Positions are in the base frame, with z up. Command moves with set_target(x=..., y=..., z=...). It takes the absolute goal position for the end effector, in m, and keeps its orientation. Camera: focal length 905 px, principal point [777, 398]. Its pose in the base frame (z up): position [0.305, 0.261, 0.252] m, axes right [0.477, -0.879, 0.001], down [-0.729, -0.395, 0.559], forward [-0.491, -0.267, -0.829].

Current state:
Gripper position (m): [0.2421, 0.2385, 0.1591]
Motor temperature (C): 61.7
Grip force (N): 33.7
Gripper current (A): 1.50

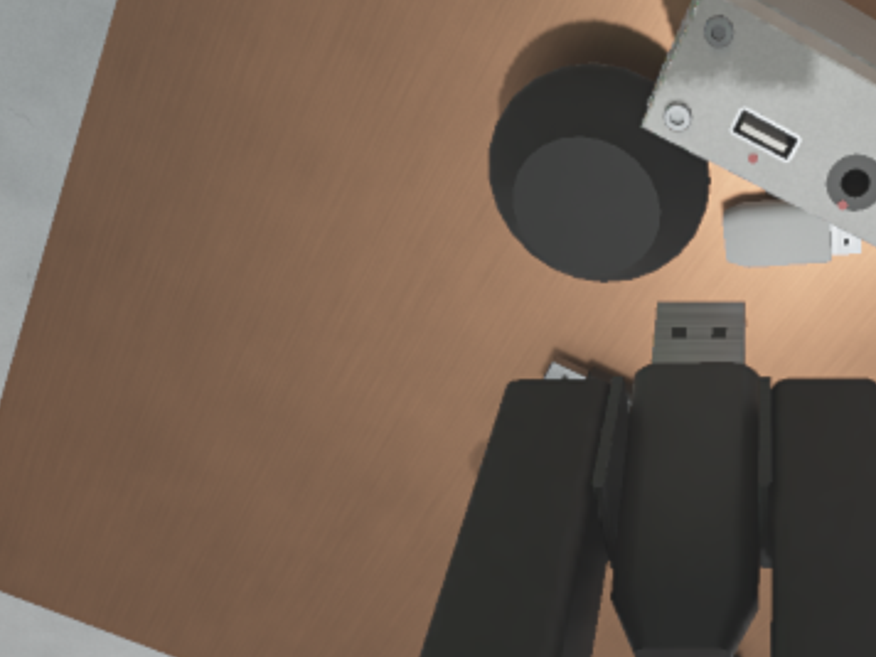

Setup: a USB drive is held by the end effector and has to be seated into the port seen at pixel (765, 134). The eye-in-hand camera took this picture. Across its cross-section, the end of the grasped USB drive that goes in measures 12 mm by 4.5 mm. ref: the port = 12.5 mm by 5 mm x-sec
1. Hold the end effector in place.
set_target(x=0.2421, y=0.2385, z=0.1591)
